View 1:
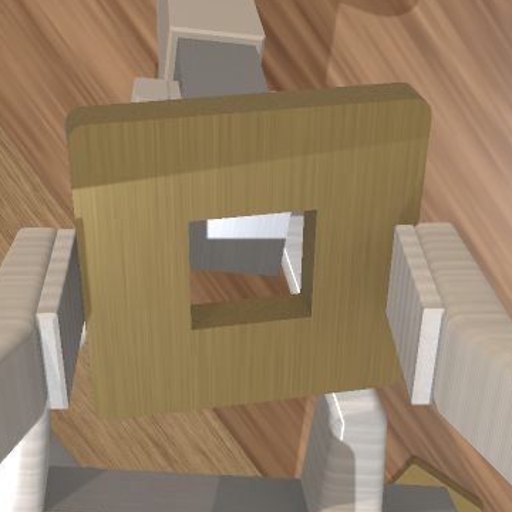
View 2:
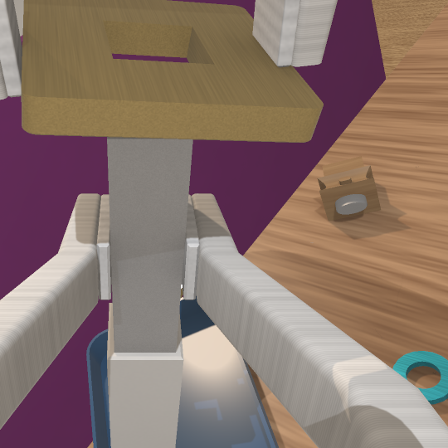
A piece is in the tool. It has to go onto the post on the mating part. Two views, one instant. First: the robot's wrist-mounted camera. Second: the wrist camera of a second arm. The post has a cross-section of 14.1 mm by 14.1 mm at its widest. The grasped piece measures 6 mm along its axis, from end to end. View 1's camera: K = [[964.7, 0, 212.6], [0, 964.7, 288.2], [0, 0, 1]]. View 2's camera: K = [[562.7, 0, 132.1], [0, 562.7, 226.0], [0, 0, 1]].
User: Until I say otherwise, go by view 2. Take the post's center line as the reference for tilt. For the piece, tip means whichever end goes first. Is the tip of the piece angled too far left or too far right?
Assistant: Too far left
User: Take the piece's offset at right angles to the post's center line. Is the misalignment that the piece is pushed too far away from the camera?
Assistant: Yes
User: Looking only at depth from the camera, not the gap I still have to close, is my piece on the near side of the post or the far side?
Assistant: It's on the far side.
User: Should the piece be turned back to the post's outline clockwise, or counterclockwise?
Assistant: clockwise
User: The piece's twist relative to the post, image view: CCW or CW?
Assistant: CCW
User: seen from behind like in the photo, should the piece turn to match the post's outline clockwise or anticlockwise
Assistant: clockwise
